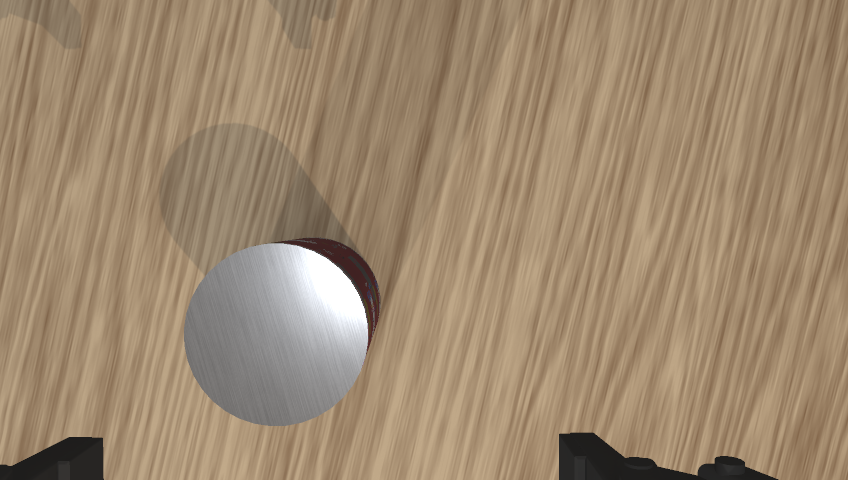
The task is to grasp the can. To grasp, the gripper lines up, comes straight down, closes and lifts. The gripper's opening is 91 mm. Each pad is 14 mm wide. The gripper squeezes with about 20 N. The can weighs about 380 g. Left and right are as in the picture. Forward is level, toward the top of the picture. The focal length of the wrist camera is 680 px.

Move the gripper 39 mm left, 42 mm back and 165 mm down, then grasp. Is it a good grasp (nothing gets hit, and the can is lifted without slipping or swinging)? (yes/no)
no

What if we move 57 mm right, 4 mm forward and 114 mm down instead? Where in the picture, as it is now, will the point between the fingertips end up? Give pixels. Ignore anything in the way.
[523, 345]

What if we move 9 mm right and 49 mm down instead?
[386, 404]
